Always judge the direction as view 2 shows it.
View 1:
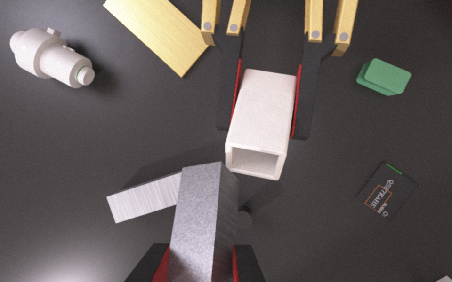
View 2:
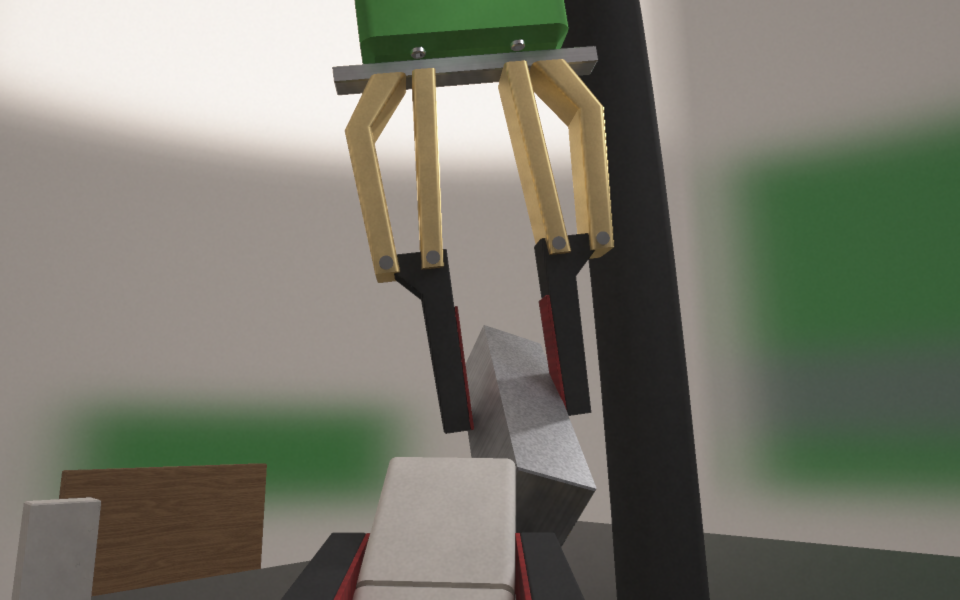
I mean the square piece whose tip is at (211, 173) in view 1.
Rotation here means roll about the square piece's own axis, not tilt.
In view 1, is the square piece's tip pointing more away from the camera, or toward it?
Away
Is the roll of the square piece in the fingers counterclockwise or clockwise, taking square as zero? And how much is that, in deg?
Clockwise, 26 deg
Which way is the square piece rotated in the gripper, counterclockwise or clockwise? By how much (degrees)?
Clockwise, 26 deg
